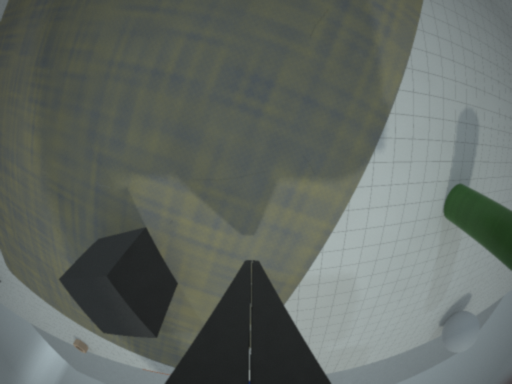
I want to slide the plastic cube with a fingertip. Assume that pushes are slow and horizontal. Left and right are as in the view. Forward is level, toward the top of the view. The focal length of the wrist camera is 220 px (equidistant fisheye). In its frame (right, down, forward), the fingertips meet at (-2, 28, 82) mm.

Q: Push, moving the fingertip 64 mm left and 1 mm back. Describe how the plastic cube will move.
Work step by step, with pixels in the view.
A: The push goes from (251, 265) to (110, 255).
In the view, it goes mostly left.
The center of mass is at (121, 283). Projected to the push's height, it's at (124, 279).
The push's line passes above the center of mass.
Pushing left, above the center of mass, turns it counterclockwise.
Answer: It slides, and turns counterclockwise by about 40° (seen from above).

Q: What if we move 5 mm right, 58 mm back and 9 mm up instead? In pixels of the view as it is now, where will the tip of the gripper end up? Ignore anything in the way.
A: (262, 354)

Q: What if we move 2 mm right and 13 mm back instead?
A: (258, 288)

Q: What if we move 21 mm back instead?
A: (252, 300)

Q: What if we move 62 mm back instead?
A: (253, 345)
